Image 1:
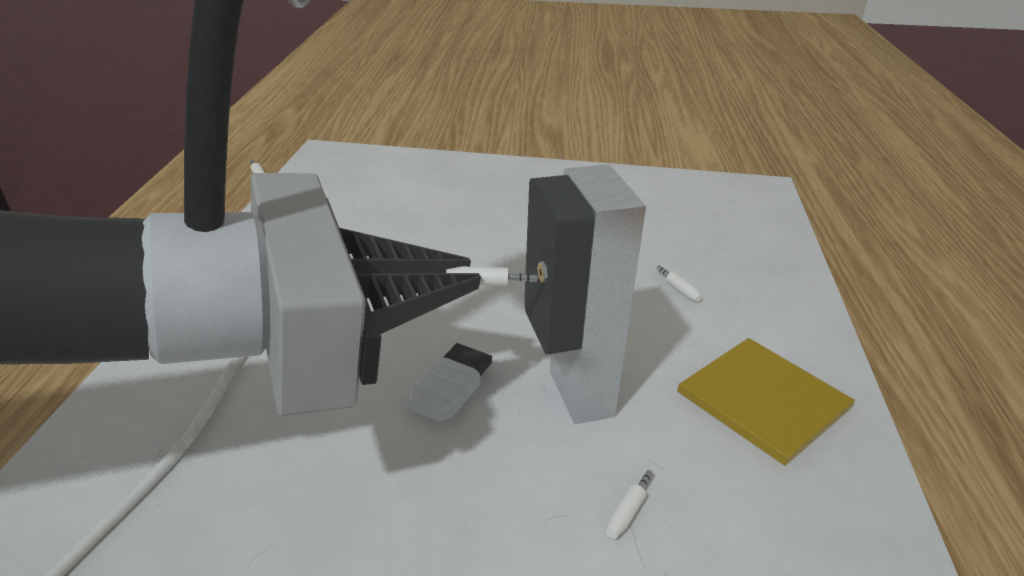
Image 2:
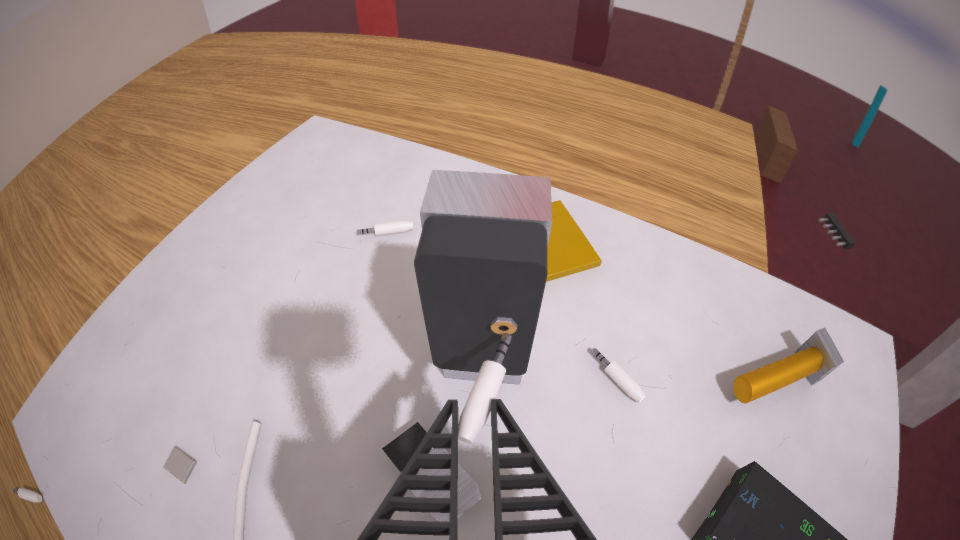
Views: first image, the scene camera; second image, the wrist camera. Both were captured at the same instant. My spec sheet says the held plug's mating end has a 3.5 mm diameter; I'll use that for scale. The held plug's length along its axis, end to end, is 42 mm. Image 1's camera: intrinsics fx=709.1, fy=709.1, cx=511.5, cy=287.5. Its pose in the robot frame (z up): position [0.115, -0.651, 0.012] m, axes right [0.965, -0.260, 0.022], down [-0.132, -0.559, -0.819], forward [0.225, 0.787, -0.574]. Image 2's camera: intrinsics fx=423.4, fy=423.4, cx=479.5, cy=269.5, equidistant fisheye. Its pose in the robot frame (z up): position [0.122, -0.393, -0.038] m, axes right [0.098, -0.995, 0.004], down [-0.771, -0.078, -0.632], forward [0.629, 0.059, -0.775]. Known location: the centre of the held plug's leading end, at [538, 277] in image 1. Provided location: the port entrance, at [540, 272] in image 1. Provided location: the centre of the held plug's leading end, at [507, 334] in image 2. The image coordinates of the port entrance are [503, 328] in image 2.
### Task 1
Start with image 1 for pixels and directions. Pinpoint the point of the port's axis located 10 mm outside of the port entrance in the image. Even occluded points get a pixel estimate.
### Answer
[519, 275]
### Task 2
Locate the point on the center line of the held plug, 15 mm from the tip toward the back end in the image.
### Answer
[505, 276]
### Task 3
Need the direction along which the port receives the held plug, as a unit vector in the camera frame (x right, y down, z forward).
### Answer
[0.97, -0.13, 0.23]
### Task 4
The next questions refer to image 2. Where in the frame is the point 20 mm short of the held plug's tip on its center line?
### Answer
[488, 382]
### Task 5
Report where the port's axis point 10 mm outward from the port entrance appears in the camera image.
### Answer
[501, 352]
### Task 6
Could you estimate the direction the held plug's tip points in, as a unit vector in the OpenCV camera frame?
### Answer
[0.35, -0.72, 0.60]
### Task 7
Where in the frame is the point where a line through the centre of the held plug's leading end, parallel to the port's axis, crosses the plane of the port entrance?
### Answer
[507, 331]
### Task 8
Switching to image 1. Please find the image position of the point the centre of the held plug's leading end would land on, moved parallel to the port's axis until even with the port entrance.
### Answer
[541, 277]
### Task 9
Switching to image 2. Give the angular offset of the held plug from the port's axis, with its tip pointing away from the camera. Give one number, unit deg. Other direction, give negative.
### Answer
0.8
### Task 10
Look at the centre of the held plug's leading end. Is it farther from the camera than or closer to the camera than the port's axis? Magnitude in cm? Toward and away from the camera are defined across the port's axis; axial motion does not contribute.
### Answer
0.18 cm farther
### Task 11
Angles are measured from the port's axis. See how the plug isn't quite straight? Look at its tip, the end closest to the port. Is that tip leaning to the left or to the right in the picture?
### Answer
Right
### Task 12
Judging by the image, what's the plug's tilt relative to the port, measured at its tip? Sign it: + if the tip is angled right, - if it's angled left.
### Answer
15.1°
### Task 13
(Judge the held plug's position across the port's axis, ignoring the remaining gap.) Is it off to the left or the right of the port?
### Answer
right
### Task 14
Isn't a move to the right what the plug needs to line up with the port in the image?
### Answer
No
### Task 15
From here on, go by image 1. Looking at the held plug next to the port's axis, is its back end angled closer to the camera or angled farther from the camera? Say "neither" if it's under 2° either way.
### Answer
Farther
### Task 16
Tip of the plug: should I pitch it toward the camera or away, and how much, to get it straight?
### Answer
Away, 12.2°
